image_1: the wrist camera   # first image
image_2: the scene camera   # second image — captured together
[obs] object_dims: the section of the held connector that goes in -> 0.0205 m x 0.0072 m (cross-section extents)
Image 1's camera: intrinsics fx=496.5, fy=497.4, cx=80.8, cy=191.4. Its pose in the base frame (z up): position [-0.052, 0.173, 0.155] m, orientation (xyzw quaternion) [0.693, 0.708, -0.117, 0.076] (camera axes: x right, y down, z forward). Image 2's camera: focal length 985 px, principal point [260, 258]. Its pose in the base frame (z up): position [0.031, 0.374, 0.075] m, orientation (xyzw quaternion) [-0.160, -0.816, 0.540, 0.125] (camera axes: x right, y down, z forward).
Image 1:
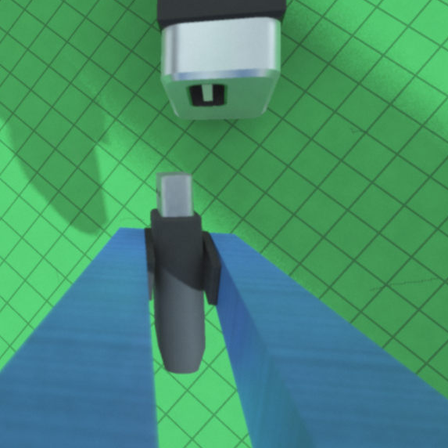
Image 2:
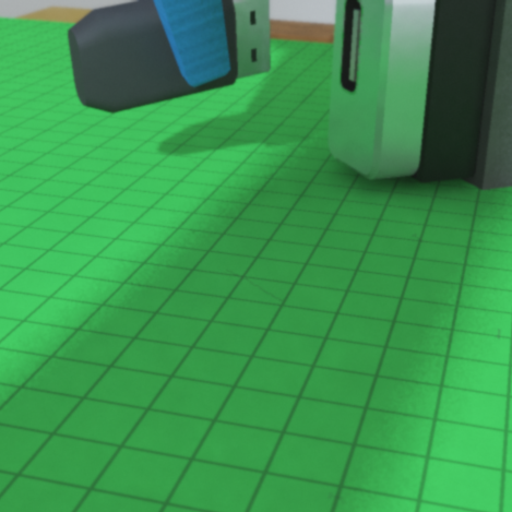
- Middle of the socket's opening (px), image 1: [207, 96]
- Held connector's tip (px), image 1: [172, 173]
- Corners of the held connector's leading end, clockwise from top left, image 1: [154, 172], [183, 171], [193, 174], [160, 176]
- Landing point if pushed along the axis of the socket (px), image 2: [336, 24]

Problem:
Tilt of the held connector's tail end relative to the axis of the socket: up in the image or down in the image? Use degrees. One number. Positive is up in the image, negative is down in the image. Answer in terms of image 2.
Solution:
-9

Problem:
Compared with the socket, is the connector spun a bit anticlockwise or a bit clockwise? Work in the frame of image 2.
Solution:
clockwise

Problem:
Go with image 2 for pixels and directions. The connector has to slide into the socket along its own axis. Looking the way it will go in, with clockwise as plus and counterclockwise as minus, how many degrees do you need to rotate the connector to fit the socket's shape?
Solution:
-10°
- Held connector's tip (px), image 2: [263, 27]
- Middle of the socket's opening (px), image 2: [350, 45]

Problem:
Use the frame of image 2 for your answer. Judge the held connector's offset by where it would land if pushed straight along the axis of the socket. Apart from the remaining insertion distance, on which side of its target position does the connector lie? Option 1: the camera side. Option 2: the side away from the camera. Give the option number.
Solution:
2

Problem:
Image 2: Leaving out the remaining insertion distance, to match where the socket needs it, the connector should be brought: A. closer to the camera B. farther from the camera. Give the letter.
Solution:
A
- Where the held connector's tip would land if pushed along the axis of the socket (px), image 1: [174, 93]
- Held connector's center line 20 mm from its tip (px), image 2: [184, 44]
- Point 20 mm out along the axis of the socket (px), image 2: [272, 49]
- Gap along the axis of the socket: 19.1 mm
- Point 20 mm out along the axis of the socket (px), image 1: [206, 178]

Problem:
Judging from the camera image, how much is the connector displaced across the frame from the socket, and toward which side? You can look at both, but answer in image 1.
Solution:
7.8 mm toward the left

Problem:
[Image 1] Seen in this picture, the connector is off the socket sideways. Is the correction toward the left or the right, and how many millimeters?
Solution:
Toward the right, 7.8 mm

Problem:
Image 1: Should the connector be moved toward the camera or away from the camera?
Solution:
away from the camera

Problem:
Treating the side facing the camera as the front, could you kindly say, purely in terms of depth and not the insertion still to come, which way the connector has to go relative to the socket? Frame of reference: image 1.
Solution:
Toward the back
